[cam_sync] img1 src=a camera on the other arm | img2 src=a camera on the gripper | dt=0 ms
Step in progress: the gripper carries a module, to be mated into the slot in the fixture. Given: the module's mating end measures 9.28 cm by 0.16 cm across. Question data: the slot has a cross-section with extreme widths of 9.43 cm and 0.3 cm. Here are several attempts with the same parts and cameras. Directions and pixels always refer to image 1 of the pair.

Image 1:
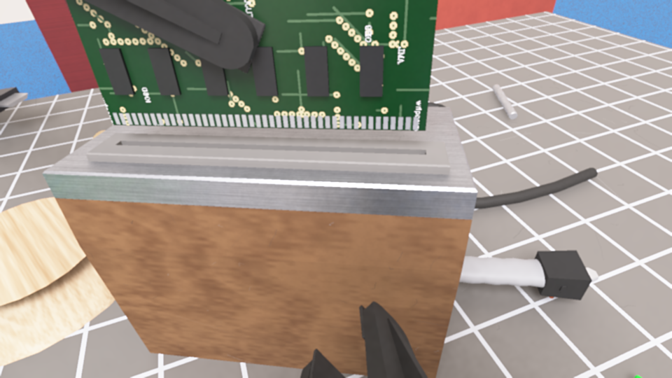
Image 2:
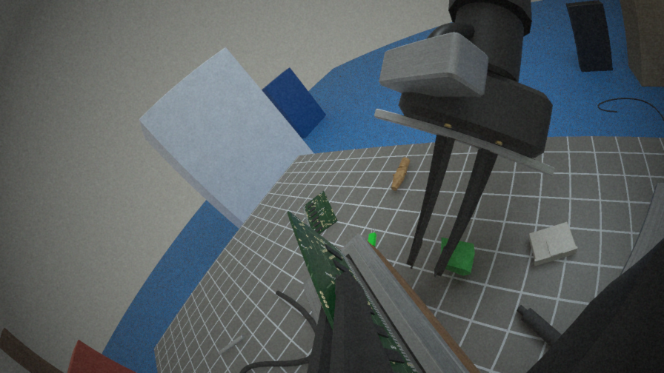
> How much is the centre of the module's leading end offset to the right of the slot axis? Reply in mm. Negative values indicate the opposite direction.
0

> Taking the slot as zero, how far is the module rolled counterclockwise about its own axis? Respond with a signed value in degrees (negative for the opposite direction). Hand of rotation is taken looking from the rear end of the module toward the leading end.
0

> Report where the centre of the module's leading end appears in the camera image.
(261, 127)

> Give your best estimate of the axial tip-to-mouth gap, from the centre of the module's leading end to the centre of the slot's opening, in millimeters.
6 mm

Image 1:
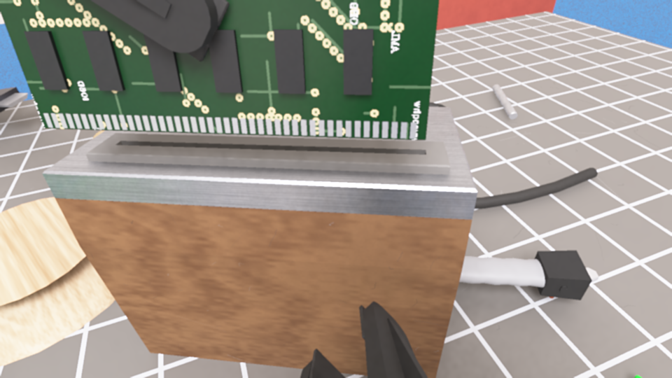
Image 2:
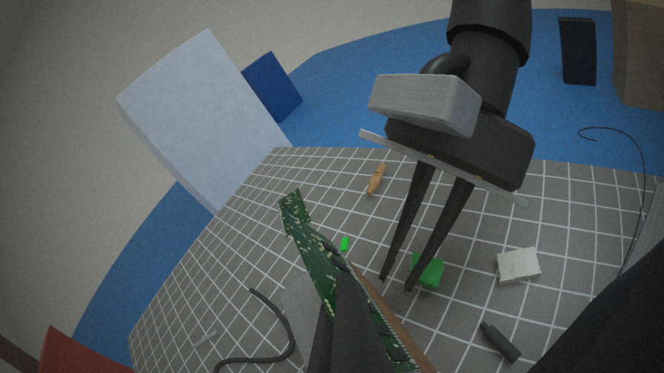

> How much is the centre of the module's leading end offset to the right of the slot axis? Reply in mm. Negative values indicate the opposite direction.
-10

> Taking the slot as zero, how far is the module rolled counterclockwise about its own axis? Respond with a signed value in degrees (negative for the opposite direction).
0

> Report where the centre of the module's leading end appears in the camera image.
(223, 133)

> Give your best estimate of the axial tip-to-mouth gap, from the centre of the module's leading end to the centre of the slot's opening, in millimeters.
14 mm
